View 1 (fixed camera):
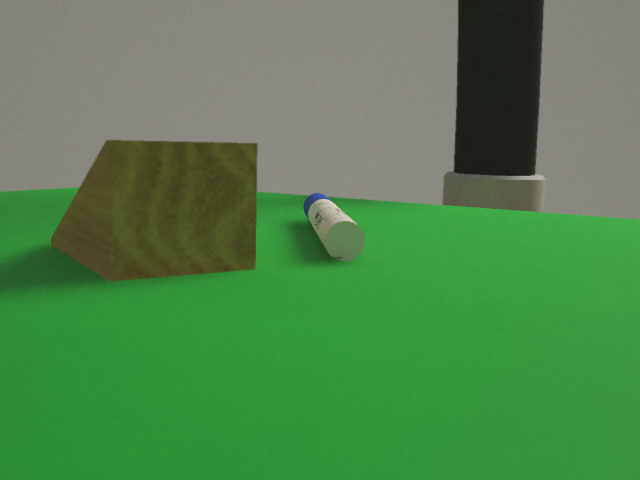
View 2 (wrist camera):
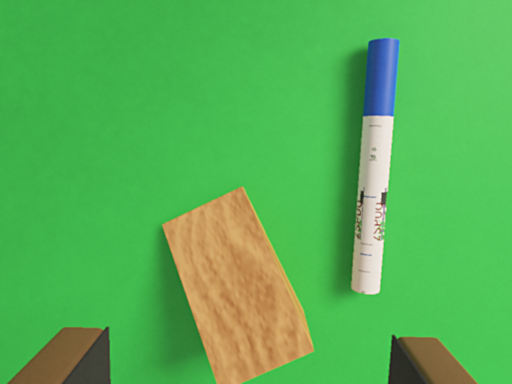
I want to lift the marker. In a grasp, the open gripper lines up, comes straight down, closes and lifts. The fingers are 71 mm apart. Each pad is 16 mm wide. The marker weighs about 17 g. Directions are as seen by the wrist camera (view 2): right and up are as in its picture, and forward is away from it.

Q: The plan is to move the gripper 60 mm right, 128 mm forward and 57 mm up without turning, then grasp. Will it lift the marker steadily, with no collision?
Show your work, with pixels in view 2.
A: Open fingertips: (295, 166) and (417, 169)
Their height above the table: 2 mm
Way in: clear.
The fingers overlap it by 14 mm from their tips.
Width at the pads: 15 mm
Once gripped, the pads press on it head-on.
Weight: about 17 g
Center of mass: (374, 170), 1 mm horizontally from the middle of where it's gripped
The pads can hold that.
Answer: Yes

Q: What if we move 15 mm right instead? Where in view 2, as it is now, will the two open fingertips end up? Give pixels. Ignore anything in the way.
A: (168, 353) and (447, 361)

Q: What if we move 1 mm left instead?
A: (108, 355) and (386, 363)

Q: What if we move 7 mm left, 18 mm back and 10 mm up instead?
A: (47, 345) and (385, 354)

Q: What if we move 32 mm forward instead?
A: (145, 316) and (357, 322)

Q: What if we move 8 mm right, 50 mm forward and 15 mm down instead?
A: (178, 341) and (364, 346)
